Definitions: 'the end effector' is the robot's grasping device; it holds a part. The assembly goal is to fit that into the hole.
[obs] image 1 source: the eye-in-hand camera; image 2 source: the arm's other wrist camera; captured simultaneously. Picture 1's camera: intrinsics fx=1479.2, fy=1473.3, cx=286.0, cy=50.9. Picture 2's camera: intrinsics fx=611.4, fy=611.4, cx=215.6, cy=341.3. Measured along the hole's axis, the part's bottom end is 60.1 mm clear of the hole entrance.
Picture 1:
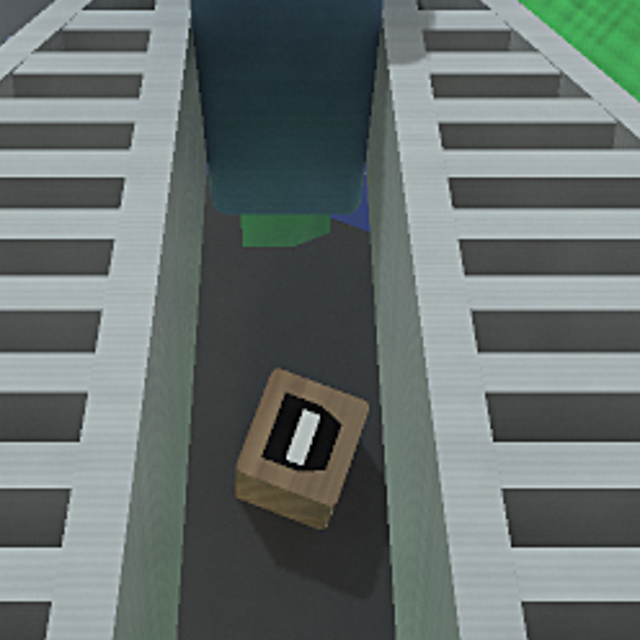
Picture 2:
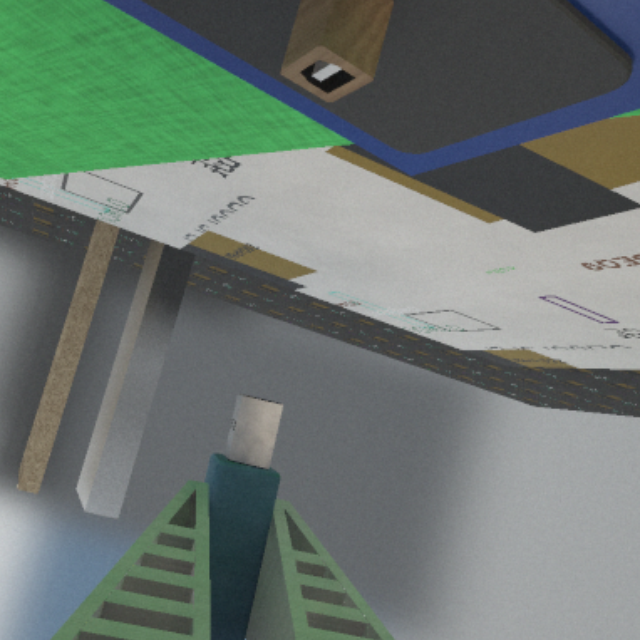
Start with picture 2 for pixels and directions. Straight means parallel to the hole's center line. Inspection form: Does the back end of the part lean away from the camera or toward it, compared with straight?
The back end leans 2° away from the camera.

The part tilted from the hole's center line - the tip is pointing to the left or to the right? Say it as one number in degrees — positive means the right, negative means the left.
-3

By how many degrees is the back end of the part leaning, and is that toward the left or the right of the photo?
3°, toward the right.

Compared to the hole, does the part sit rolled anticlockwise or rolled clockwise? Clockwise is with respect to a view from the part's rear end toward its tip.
Anticlockwise

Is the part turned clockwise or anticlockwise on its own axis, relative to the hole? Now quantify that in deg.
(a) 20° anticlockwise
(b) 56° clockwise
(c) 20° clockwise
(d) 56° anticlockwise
a

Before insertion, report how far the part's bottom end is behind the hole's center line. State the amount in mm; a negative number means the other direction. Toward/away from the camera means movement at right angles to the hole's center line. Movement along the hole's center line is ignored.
+6

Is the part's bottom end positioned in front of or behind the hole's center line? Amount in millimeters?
6 mm behind

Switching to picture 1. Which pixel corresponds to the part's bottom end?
(286, 203)

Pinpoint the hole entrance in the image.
(303, 435)

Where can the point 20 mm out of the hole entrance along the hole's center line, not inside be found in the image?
(314, 391)

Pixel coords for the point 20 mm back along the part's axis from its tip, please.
(286, 95)

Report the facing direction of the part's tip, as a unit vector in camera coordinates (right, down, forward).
[0.00, 0.49, 0.87]

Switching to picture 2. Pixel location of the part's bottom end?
(259, 398)

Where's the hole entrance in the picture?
(325, 76)

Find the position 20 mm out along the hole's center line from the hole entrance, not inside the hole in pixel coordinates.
(297, 177)

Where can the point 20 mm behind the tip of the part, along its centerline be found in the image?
(235, 506)

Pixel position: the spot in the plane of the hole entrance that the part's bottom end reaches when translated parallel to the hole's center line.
(341, 98)

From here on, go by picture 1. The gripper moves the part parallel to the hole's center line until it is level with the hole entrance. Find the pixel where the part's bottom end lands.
(261, 390)
